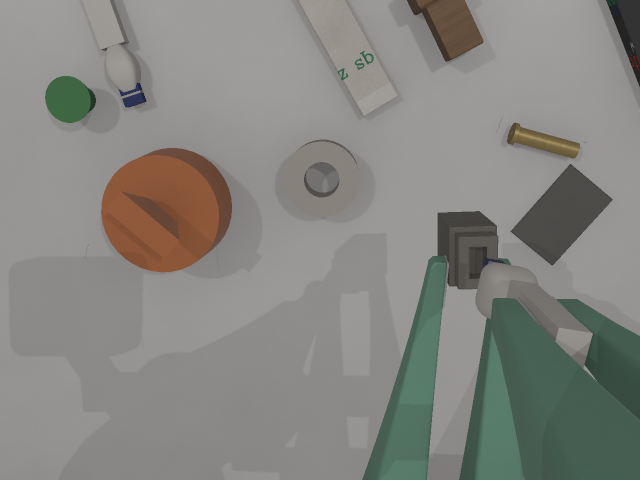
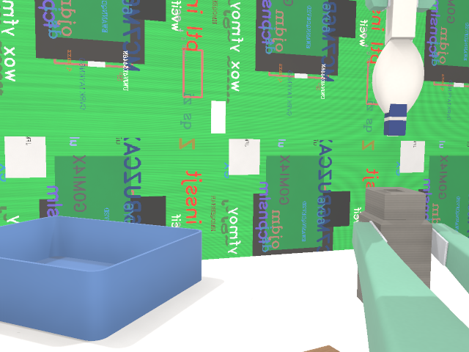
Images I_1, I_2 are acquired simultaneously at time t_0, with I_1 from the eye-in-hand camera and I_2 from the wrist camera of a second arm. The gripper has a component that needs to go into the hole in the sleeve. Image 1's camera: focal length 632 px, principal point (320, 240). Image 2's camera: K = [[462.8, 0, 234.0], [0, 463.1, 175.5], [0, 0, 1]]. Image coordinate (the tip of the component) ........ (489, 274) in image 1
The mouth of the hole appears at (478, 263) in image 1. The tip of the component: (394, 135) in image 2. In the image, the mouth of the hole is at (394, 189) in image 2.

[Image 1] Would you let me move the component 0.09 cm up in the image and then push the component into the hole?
No. That move goes the wrong way. Twist the component 12 degrees counterclockwise, as seen from its back end. Shift the component 0.09 cm down in the image. Then guide it straight in.

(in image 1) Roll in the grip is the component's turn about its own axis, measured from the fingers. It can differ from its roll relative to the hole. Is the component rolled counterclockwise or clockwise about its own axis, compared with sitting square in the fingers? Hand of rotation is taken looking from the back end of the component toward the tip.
Clockwise

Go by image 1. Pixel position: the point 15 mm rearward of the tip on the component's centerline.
(503, 290)

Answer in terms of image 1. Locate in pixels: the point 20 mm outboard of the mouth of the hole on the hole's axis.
(492, 281)

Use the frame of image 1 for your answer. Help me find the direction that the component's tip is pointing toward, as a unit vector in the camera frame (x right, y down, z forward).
[0.02, -0.21, 0.98]

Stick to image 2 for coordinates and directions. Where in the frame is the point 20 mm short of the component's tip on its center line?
(397, 68)

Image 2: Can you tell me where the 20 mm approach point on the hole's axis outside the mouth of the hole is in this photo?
(396, 124)

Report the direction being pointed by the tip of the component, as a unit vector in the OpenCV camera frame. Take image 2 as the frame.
[-0.03, 1.00, 0.08]

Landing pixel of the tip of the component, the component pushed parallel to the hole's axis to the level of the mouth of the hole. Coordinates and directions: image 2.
(392, 189)

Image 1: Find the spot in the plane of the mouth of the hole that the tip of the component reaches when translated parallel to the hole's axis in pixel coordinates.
(478, 260)
